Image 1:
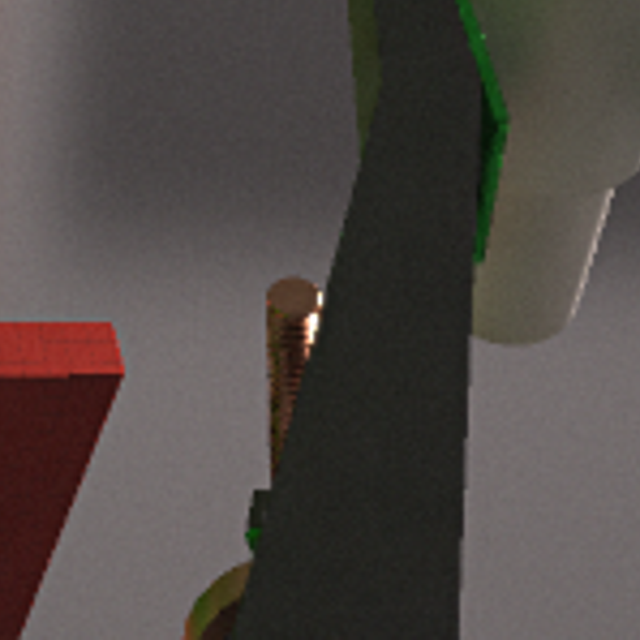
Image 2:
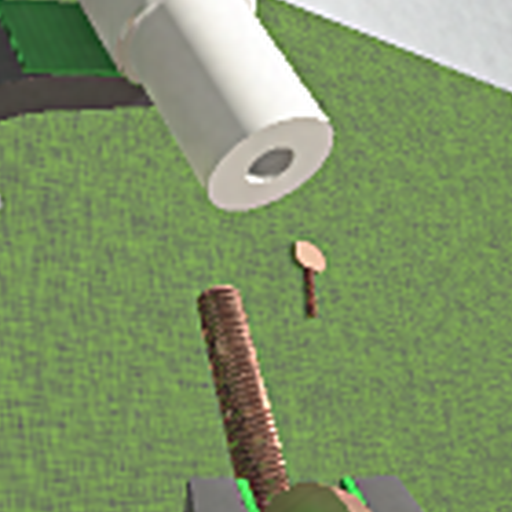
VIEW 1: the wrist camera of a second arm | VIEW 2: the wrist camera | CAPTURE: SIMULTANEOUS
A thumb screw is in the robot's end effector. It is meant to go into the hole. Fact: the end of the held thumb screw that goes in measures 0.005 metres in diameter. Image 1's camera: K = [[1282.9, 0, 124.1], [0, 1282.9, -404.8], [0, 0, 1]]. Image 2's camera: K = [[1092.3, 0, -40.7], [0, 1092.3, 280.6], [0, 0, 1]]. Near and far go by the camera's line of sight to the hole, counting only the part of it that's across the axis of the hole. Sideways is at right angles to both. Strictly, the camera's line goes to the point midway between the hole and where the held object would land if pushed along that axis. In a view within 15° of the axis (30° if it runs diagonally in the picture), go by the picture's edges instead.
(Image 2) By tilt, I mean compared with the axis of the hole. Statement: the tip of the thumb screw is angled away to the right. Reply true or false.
true
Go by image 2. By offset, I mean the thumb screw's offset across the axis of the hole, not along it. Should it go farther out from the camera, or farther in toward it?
Farther in toward the camera, 11.5 mm.
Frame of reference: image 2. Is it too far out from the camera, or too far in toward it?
Too far out from the camera, 11.5 mm.
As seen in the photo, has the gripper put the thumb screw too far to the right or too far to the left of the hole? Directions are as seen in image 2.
It has put it too far to the left.
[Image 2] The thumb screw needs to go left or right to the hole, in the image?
Right
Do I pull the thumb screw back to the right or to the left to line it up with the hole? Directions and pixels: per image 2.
right
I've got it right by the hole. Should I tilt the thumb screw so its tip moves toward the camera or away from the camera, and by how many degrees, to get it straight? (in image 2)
Tip toward the camera, 16°
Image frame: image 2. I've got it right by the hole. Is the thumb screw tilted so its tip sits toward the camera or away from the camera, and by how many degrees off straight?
Tip away from the camera, 16°
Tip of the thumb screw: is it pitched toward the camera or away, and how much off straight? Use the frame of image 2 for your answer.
Away, 16°
